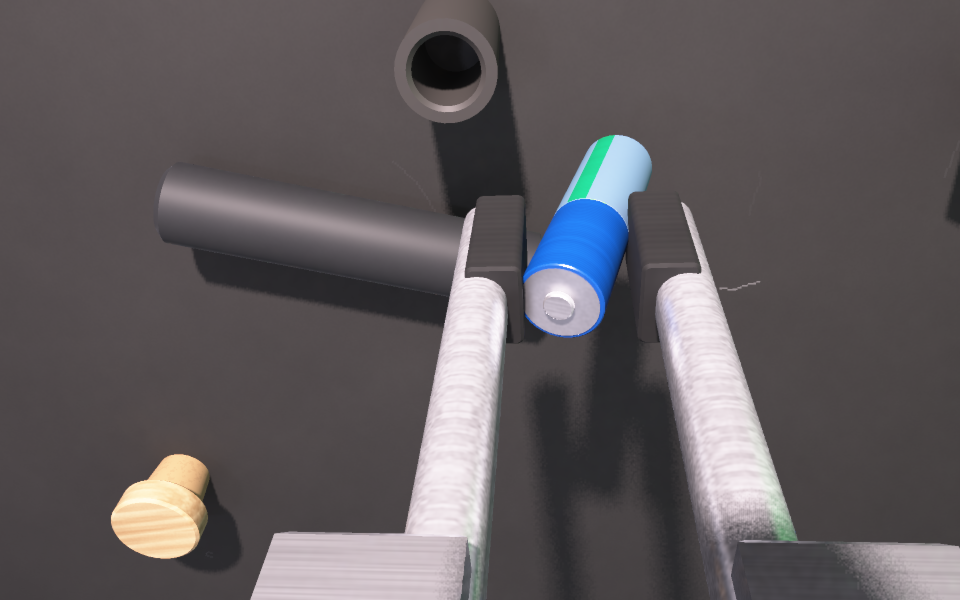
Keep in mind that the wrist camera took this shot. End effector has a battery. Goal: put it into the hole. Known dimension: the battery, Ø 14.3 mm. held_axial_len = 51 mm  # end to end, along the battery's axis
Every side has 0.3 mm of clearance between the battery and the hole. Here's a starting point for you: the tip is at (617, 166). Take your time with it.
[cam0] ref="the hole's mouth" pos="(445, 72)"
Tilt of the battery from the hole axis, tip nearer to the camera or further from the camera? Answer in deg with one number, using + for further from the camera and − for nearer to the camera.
-3

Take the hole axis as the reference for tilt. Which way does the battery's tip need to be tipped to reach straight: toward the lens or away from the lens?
Away from the lens, by 3°.

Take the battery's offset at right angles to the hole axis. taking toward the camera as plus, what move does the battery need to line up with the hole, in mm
+20.3 mm

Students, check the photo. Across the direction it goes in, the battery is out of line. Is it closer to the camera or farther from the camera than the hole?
Farther

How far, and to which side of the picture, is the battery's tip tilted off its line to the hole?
17° to the right

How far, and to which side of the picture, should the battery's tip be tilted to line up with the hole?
17° to the left

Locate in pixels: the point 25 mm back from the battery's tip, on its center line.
(592, 225)

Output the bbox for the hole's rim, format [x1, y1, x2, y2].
[410, 36, 481, 107]

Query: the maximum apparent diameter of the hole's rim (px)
72

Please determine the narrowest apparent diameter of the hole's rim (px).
69

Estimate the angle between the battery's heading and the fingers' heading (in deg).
15

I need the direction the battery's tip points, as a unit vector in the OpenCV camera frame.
[0.32, -0.57, 0.76]

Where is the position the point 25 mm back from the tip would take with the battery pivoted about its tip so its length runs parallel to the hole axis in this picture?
(634, 218)

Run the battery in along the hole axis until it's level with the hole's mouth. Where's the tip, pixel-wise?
(612, 150)
